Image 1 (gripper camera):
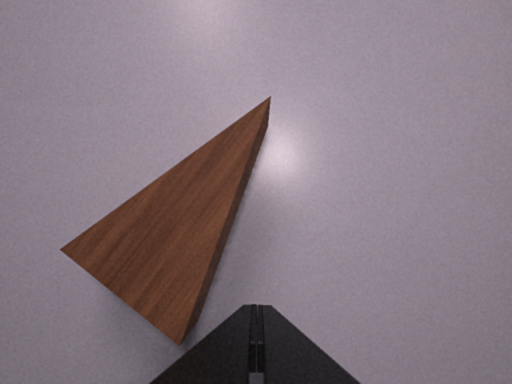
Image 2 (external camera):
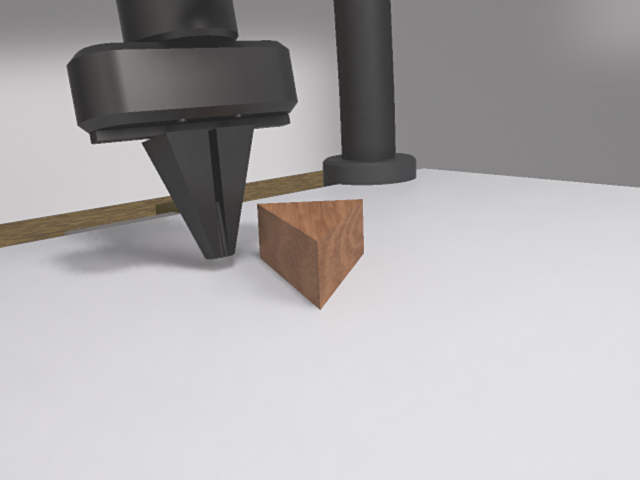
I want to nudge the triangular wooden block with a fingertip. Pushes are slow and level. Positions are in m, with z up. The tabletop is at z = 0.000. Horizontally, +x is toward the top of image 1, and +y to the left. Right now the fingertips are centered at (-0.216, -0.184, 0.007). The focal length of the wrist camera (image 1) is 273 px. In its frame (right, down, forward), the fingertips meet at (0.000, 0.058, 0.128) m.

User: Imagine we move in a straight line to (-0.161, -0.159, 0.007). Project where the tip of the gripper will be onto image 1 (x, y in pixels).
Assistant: (206, 200)

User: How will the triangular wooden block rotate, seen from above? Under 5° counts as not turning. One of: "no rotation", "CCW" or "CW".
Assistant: CCW

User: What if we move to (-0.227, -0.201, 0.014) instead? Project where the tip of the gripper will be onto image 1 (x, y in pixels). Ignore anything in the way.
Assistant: (295, 348)
